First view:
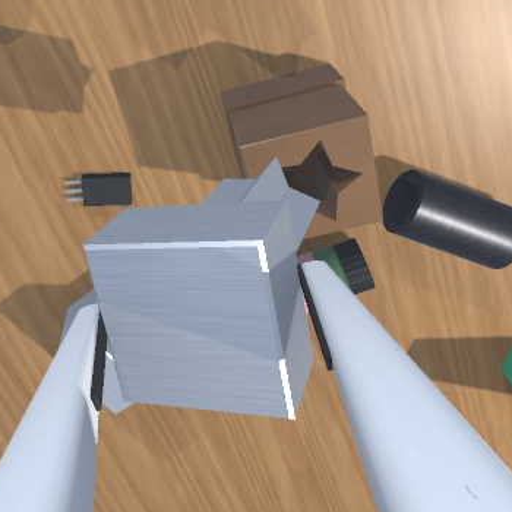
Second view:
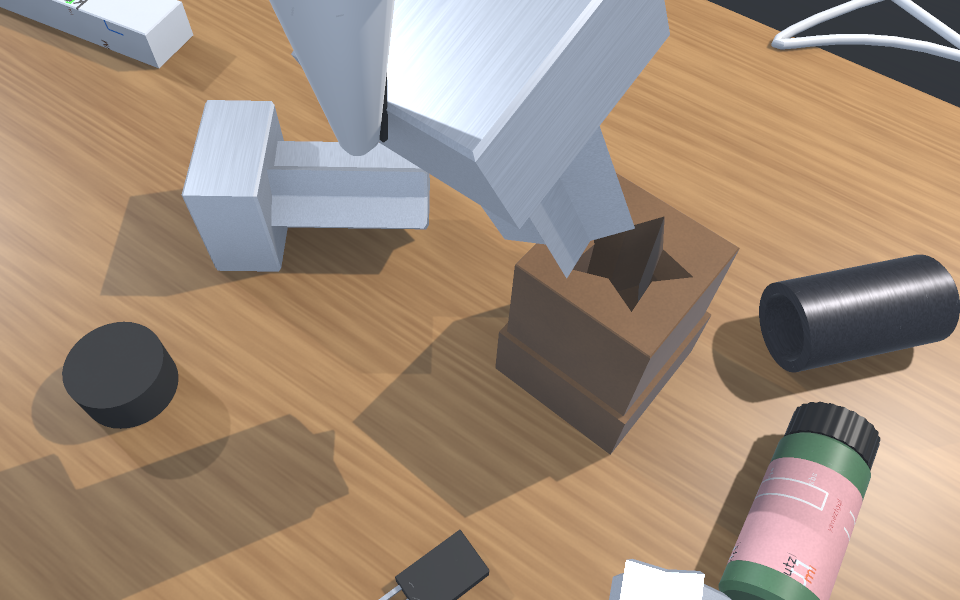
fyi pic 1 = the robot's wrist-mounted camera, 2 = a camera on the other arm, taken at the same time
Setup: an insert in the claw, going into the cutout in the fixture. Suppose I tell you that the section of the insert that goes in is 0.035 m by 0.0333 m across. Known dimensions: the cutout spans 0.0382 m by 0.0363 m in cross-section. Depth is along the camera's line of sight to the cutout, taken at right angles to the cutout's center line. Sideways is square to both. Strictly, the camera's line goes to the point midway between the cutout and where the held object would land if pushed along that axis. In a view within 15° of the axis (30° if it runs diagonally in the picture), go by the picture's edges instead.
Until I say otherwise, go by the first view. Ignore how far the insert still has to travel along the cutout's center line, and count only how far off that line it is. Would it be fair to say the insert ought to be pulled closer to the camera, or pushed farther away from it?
pushed
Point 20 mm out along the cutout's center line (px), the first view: (324,208)
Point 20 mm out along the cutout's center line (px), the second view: (642,214)
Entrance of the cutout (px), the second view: (629,255)
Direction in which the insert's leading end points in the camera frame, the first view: [0.41, -0.33, 0.85]

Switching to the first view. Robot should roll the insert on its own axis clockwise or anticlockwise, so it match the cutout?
anticlockwise

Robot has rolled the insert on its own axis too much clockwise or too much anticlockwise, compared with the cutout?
clockwise

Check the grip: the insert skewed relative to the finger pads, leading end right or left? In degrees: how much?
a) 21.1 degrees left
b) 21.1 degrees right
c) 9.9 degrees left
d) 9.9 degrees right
b
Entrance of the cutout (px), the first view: (313,185)
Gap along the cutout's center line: 28 mm
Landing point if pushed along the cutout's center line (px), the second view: (557,274)
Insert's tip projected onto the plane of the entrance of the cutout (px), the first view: (259,170)
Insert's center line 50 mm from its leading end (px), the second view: (516,111)
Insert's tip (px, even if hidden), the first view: (269,202)
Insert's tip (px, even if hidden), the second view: (569,216)

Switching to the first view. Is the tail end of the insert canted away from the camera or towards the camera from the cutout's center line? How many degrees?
Towards, 13.2 degrees

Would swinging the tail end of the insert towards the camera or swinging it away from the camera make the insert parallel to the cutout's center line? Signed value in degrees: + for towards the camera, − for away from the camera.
-13.2

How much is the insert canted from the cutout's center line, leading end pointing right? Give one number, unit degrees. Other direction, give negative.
19.0

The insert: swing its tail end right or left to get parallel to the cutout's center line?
Right

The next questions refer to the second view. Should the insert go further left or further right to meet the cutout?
right
